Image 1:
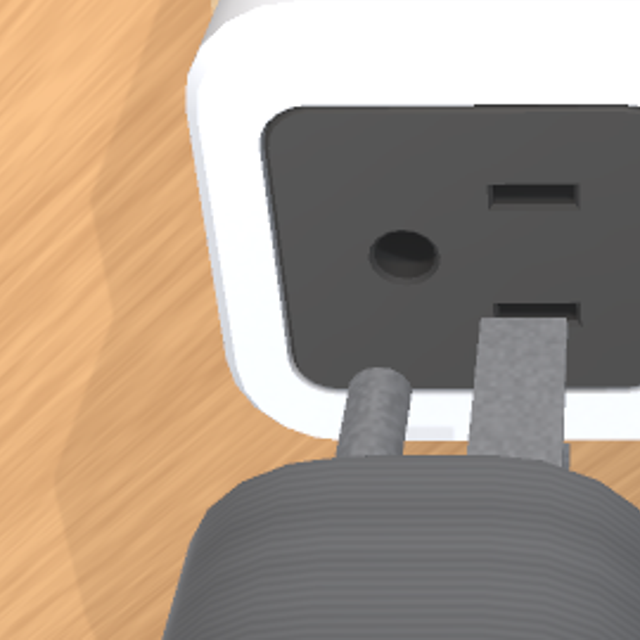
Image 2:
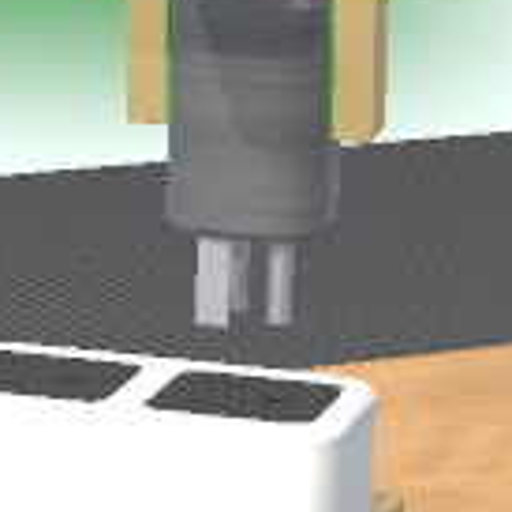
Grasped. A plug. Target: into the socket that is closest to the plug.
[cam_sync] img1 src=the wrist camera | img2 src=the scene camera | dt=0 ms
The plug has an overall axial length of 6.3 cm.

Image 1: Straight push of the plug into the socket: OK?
Yes. It's lined up and straight, so push it straight in.
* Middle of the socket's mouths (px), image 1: (474, 257)
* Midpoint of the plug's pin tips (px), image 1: (459, 385)
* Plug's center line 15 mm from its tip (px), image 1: (439, 550)
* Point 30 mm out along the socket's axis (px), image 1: (440, 556)
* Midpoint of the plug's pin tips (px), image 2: (247, 320)
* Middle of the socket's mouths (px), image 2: (245, 396)
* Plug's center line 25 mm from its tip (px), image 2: (252, 190)
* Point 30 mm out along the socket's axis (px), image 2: (250, 241)
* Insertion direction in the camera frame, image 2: [-0.02, 0.95, 0.31]
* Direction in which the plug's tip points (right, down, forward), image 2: [-0.02, 0.95, 0.31]
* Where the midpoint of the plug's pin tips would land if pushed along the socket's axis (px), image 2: (245, 396)
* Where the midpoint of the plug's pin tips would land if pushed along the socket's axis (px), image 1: (473, 256)
